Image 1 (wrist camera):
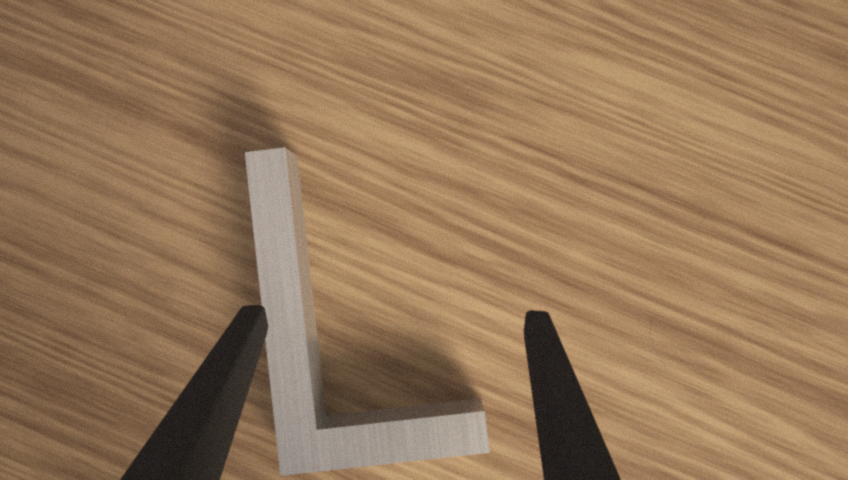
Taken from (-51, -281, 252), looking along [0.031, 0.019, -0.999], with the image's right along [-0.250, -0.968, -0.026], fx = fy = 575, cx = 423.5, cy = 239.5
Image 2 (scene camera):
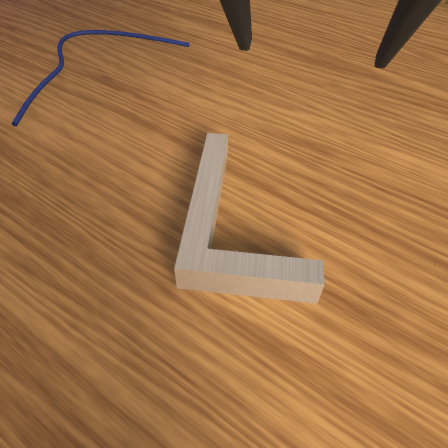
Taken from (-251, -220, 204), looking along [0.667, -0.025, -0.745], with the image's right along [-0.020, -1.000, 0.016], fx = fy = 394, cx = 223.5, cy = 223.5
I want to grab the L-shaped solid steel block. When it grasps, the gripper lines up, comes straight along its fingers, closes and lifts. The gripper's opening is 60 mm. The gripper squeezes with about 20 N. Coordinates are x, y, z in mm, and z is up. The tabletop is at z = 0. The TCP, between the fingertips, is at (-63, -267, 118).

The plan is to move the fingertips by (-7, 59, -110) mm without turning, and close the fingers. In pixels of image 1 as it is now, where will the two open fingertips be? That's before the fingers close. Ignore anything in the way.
(215, 339) and (355, 342)

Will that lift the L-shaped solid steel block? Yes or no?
Yes

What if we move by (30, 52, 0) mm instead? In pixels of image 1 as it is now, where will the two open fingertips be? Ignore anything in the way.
(26, 248) and (277, 252)

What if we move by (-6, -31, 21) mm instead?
(392, 319) and (703, 325)

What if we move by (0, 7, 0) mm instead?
(239, 324) and (496, 329)

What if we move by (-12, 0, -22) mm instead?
(301, 352) and (524, 357)

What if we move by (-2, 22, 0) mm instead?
(177, 350) and (433, 355)

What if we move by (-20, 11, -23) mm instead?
(273, 390) and (492, 395)

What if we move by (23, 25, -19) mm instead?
(179, 250) and (402, 254)
